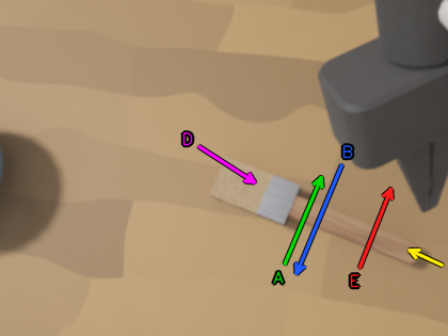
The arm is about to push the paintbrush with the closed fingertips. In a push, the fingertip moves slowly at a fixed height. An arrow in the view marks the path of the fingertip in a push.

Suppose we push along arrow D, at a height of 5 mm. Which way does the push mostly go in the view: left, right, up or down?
right

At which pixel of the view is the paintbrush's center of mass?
(300, 209)

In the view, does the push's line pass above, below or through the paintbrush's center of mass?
Through it

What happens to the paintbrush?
It slides along with almost no turn.
